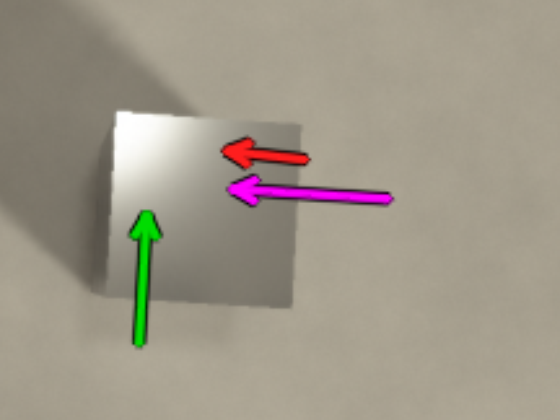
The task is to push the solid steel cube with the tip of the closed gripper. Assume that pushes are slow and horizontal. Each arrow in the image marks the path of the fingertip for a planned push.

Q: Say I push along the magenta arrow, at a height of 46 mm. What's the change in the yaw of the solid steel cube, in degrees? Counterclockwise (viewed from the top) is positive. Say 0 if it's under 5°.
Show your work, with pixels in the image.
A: The push goes from [387, 198] to [233, 189].
In the image, it goes mostly left.
The center of mass is at [183, 218]. Projected to the push's height, it's at [198, 212].
The push's line passes above the center of mass.
Pushing left, above the center of mass, turns it counterclockwise.
Answer: 14
